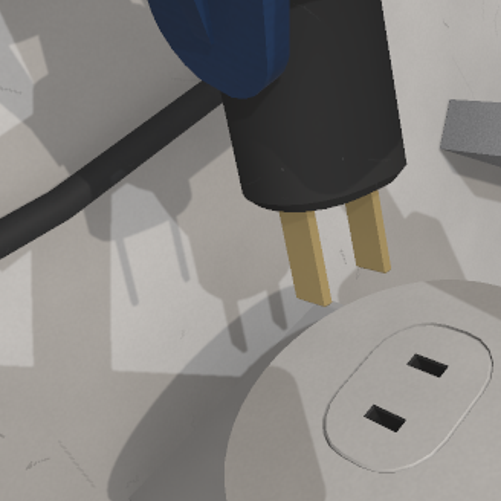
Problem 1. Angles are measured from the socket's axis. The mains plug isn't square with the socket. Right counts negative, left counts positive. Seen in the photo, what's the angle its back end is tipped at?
-14°

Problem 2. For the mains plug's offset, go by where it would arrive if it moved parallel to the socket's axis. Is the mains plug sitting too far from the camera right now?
No

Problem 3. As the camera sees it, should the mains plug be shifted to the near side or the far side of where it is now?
the far side

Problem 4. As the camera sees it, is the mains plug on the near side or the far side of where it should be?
the near side

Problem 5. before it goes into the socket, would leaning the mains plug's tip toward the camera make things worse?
yes
